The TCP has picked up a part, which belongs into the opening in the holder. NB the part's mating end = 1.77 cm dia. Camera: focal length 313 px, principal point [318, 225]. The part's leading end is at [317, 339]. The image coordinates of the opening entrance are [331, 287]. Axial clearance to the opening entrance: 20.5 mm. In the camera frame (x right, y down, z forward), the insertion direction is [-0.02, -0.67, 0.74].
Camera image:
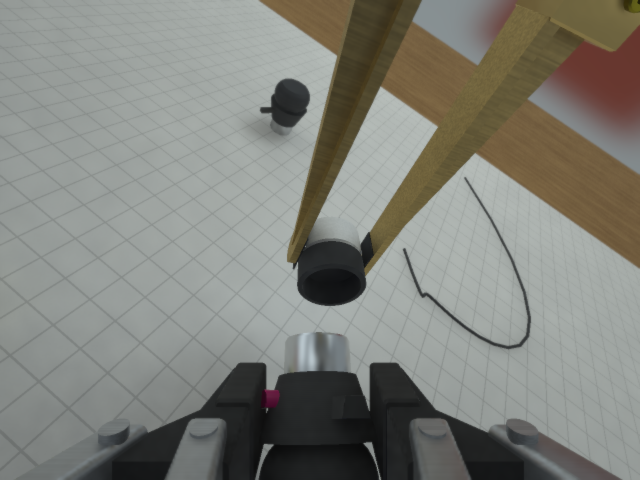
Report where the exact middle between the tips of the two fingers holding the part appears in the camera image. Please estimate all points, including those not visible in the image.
[318, 398]

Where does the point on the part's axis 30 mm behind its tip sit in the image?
[318, 477]

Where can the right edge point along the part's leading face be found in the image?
[347, 338]

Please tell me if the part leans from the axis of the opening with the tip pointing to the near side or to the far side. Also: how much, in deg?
Near side, 15.4°

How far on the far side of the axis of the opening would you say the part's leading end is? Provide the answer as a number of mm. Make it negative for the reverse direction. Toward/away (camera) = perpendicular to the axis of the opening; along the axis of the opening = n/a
-4.1

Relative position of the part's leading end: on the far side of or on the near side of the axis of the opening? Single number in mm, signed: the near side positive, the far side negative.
+4.1

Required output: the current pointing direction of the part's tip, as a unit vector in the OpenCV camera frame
[-0.01, -0.85, 0.53]
